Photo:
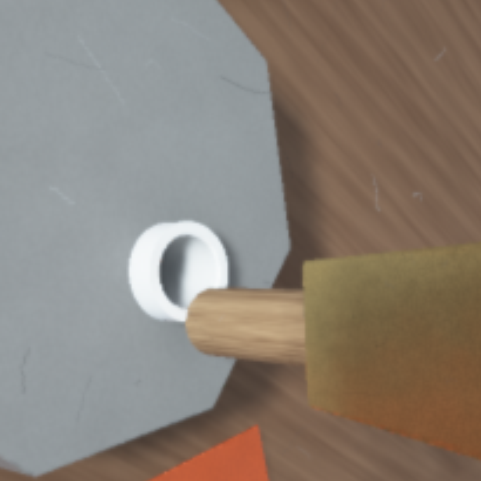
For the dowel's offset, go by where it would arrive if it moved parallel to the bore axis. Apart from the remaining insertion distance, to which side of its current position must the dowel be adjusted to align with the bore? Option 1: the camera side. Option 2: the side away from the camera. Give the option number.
1

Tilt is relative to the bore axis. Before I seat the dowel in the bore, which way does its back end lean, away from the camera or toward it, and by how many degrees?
Toward the camera, by 5 degrees.

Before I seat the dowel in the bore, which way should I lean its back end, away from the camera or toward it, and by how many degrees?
Away from the camera, by 5 degrees.

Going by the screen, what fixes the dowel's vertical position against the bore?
Bring it higher
